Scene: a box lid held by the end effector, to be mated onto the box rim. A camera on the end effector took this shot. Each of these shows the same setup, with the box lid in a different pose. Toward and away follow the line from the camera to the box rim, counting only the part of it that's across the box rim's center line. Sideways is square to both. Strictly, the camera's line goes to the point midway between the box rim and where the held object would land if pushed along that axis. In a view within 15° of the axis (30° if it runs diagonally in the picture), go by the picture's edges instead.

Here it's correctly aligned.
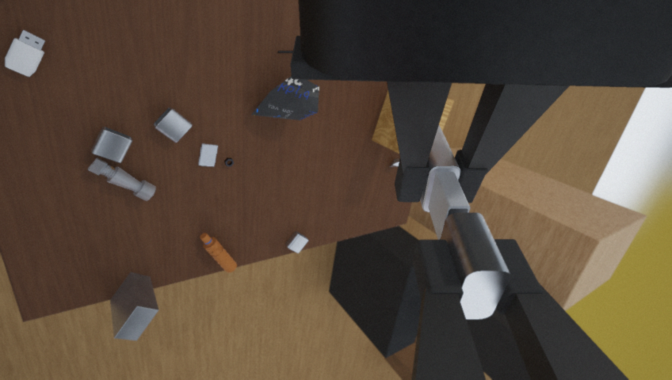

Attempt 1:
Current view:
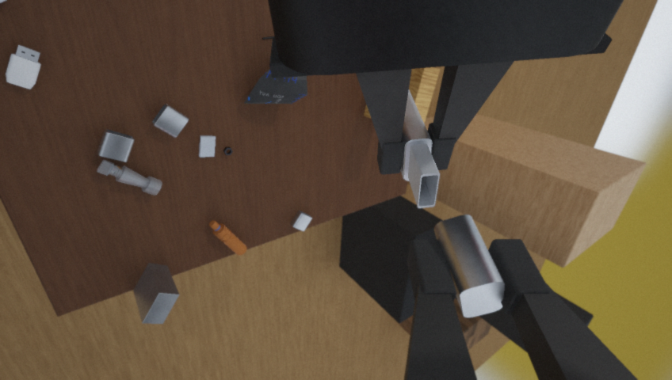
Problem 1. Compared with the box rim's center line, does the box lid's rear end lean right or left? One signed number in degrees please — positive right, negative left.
2

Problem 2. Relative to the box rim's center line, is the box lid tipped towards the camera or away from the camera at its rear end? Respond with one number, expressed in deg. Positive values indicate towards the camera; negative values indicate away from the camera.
-6

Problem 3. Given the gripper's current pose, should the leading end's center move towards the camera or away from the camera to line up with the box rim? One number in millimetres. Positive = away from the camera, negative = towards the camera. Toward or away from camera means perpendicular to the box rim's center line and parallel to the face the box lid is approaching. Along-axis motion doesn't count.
3.7

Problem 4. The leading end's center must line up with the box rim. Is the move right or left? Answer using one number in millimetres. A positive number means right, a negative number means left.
-3.6

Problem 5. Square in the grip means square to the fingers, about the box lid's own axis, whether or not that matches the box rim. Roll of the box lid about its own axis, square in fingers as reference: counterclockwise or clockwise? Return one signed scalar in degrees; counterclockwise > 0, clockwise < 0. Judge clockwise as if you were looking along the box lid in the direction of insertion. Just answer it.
19
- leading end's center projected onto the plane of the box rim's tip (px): (433, 183)
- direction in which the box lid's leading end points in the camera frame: [-0.13, -0.74, 0.66]
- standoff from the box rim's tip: 30.2 mm

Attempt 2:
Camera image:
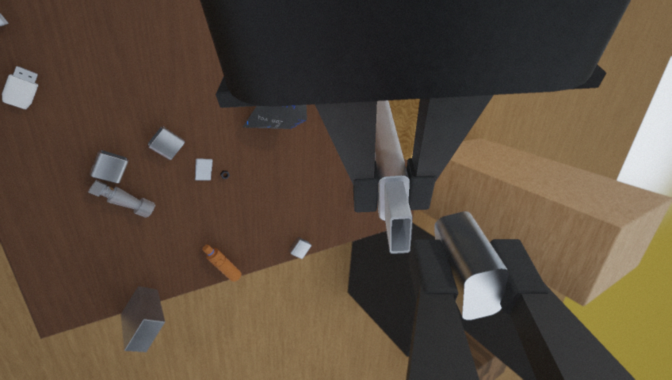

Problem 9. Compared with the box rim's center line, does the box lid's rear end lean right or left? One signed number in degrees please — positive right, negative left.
8

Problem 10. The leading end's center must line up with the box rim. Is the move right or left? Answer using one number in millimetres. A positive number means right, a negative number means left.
-19.0

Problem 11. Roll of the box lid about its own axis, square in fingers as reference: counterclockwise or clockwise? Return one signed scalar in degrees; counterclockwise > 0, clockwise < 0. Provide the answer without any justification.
11
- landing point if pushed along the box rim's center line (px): (448, 228)
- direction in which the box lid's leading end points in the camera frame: [-0.14, -0.62, 0.77]
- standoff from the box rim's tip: 5.2 mm

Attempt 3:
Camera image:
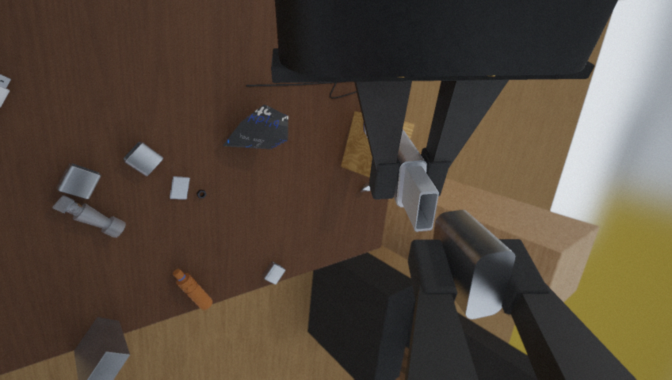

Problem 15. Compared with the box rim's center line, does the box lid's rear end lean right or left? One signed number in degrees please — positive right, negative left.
9

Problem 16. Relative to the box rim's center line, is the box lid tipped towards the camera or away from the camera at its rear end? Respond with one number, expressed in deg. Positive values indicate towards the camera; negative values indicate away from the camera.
2

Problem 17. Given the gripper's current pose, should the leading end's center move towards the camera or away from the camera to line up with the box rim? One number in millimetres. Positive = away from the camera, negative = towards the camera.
0.1

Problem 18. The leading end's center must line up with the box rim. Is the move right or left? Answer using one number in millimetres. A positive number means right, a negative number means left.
-2.1

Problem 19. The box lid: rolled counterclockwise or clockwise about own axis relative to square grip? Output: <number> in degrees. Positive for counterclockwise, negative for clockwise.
1
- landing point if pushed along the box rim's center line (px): (430, 209)
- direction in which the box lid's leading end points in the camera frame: [-0.22, -0.44, 0.87]
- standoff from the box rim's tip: 20.2 mm

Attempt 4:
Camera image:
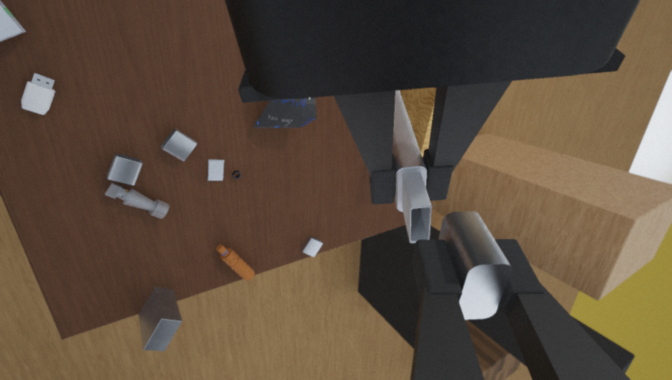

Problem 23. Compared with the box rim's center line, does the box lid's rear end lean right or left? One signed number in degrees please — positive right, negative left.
4

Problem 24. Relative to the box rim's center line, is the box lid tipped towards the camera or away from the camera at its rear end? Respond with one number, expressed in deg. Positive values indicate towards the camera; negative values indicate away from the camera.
4

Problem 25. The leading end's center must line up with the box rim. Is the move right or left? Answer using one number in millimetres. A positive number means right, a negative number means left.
-11.6

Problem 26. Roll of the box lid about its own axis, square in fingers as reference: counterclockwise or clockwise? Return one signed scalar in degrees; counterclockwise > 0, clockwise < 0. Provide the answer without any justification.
0
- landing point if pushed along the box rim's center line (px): (449, 222)
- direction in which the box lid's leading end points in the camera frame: [-0.04, -0.57, 0.82]
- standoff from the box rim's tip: 8.9 mm
